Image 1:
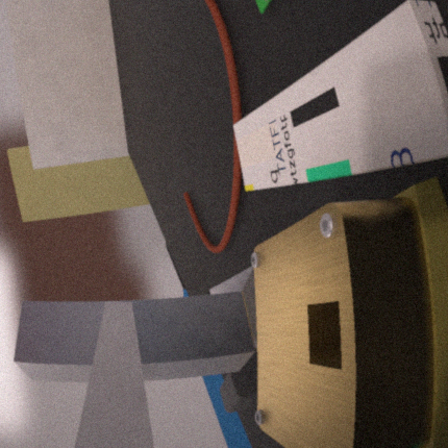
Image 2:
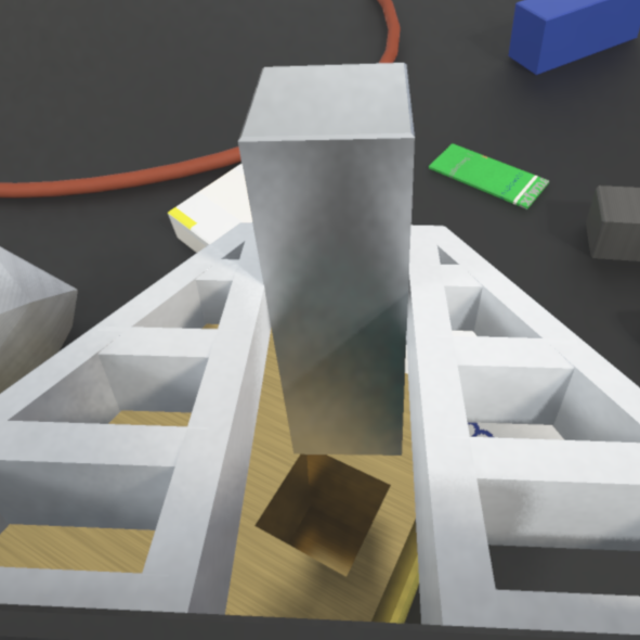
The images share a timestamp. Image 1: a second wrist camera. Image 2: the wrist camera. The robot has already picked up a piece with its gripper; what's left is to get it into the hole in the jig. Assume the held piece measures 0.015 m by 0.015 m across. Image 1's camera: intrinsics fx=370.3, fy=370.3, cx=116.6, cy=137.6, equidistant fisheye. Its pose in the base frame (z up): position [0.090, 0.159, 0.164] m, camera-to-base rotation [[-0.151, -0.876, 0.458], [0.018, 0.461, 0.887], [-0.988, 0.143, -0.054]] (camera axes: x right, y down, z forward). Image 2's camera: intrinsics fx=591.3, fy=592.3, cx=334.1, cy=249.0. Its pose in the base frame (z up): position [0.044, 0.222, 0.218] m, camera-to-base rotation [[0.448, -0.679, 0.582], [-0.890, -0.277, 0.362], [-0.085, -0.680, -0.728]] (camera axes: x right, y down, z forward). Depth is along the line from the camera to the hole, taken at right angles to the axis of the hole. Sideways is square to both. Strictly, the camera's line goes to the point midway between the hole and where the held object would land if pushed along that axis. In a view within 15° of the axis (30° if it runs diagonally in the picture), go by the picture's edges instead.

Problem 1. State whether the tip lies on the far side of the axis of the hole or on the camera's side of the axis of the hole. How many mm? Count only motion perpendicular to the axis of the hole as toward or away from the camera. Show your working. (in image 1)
Image 1: tip at (241,332), hole at (323,335)
Image 2: tip at (349,409), hole at (324,504)
Let g be the gap along the axis, d the offset away from image 1's camera, and s the offset downward in image 1
s ≈ -3.7 mm
In image 1 it looks 18.8 mm out along the axis: 0.87 g + 0.49 d + 0.01 s = 18.8
In image 2 it looks 4.2 mm across the axis (right is positive): -0.9 d - 0.43 s = 4.2
Solving: g = 23.3 mm, d = -2.9 mm
Answer: 2.9 mm to the camera's side
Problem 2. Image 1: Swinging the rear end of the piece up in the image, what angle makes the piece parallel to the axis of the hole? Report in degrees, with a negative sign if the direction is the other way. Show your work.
Tip at (241,332)
50 mm back along its center line: (26,342)
If it were straight, that would be at (24,333)
The difference has a component of 8.3 px down in the image
At about 4.12 px/mm, that's 8.3 / 4.12 = 2.0 mm
Its rear end leans asin(2.0 / 50) = 2° that way, so its tip points up in the image
Answer: 2
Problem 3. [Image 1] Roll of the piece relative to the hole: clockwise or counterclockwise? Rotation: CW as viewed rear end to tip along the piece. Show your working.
Across its tip, its midline runs from (236,305) to (247,361)
Matched to the hole, that would run from (239,301) to (243,363)
So it's rolled about 25° counterclockwise
Answer: Counterclockwise
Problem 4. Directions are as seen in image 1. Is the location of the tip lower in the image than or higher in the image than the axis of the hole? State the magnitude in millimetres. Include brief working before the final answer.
Tip at (241,332), hole at (323,335)
Gap along the axis ≈ 23.2 mm
Pushed straight in, it lands at (327,319)
Its miss has a component of 14.1 px up in the image
Scale that way ≈ 3.79 px/mm
Offset = 14.1 / 3.79 = 3.7 mm
Answer: 3.7 mm higher
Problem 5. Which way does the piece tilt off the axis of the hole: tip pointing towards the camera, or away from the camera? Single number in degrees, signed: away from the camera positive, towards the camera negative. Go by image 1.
-2
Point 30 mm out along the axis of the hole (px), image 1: (211,350)
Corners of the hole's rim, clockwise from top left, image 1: (307,304), (338,300), (341,369), (309,363)
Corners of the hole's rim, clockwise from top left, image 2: (306,444), (391,484), (346,576), (254,525)
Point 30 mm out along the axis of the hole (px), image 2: (320,394)
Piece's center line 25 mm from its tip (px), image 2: (341,288)
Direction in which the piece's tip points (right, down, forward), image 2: [0.05, 0.76, 0.64]
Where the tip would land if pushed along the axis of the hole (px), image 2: (348,491)
